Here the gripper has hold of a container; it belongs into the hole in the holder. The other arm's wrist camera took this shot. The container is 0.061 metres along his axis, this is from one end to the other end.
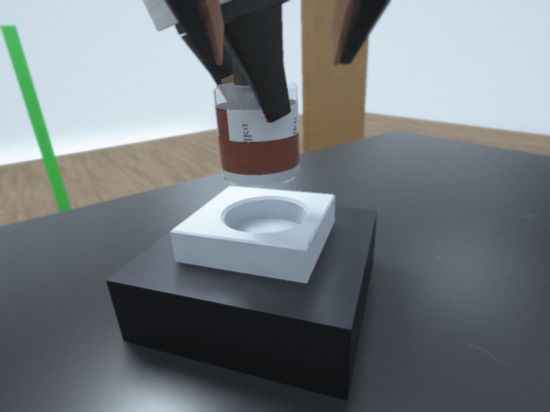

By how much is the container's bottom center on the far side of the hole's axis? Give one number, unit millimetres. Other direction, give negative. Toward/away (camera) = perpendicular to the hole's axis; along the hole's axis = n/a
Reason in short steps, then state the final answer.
Bottom at [261, 175], hole at [265, 212]
Gap along the axis ≈ 24.2 mm
Pushed straight in, it lands at [264, 214]
Its miss has a component of 2.2 px nearer to the camera
Scale that way ≈ 0.7 px/mm
Offset = 2.2 / 0.7 = 3.1 mm
Answer: -3.1
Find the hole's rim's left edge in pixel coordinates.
[223, 215]
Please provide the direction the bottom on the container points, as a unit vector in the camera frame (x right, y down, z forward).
[0.05, 0.92, 0.40]
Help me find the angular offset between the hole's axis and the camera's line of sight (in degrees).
66°
